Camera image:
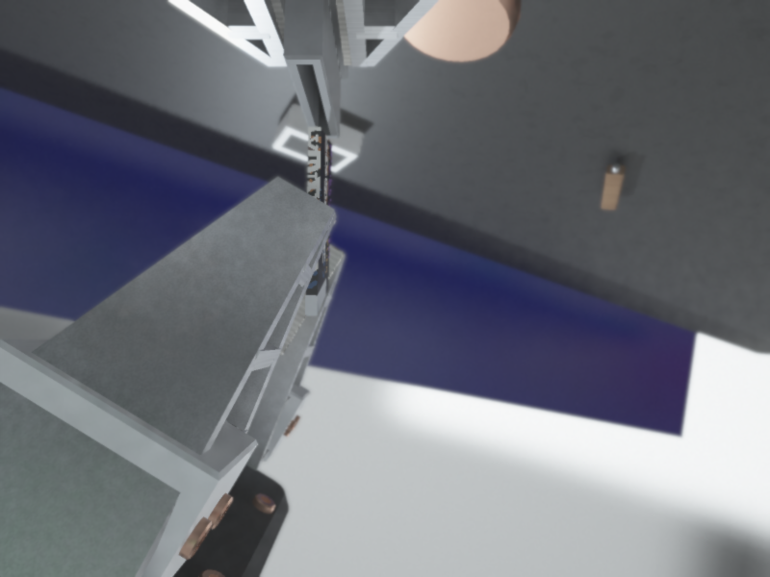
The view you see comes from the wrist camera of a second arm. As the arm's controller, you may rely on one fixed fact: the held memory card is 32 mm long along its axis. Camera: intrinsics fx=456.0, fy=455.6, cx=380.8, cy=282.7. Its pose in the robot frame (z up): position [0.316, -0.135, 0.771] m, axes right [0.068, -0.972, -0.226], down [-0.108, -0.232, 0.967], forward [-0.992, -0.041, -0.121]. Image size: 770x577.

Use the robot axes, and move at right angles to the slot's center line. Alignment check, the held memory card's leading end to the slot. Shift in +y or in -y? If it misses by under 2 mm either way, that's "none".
none
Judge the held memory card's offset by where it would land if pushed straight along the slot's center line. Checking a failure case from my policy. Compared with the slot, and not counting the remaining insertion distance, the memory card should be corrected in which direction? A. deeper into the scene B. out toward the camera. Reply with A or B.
B
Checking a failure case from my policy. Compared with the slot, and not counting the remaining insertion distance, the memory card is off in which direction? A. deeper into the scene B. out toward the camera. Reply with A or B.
A
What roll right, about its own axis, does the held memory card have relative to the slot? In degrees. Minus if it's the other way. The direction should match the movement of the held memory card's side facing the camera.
+2.5
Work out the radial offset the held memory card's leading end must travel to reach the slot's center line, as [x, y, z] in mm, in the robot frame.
[2.6, 1.0, 0.2]
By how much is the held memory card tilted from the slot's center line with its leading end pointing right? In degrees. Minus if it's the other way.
-0.3
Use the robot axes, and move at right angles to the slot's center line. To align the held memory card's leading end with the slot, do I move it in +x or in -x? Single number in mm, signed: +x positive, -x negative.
+3
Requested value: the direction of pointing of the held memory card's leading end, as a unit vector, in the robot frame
[0.30, 0.19, -0.94]
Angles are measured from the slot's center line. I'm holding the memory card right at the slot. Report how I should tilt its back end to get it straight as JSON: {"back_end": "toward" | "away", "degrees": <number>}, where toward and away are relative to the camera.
{"back_end": "toward", "degrees": 18.8}
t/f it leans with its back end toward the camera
false
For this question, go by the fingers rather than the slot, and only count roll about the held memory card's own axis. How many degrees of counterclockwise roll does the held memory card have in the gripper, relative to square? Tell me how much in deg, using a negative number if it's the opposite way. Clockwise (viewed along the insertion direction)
-0.3
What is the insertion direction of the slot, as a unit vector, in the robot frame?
[-0.03, 0.22, -0.98]
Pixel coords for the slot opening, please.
(316, 105)
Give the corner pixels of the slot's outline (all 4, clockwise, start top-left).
(296, 64), (312, 64), (330, 135), (318, 135)
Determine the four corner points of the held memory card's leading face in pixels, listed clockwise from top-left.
(308, 126), (321, 126), (332, 143), (322, 142)
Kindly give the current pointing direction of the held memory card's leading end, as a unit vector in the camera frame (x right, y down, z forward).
[0.05, -0.98, -0.19]
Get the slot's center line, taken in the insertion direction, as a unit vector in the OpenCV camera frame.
[0.01, -0.99, 0.14]
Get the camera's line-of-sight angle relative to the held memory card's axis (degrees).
83.3
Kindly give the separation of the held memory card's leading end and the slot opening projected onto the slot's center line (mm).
5
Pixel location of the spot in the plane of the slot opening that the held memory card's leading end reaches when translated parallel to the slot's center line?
(322, 112)
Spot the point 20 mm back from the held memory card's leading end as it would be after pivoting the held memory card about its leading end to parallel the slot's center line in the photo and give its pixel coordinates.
(319, 239)
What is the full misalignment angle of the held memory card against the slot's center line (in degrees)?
18.8
